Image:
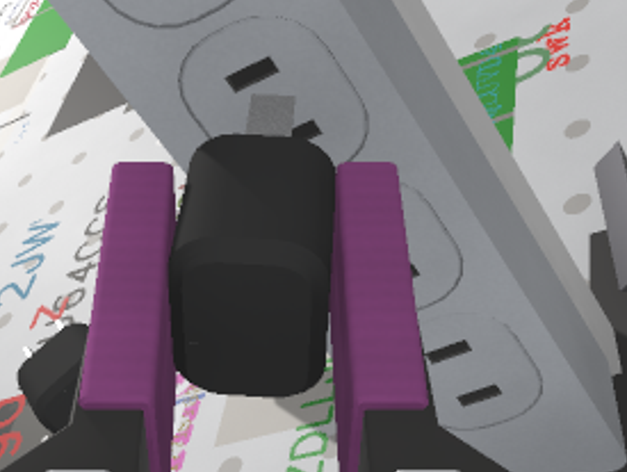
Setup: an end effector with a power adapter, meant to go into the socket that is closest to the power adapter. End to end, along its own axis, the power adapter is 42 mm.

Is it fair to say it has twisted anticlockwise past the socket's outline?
No

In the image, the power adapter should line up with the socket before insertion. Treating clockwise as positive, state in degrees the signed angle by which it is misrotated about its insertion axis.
+32°

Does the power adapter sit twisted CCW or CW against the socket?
It sits twisted 32° CW.

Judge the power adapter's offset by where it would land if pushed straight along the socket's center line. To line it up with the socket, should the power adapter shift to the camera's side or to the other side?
the camera's side

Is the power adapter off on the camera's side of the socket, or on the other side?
the other side

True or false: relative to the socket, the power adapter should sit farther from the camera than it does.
False
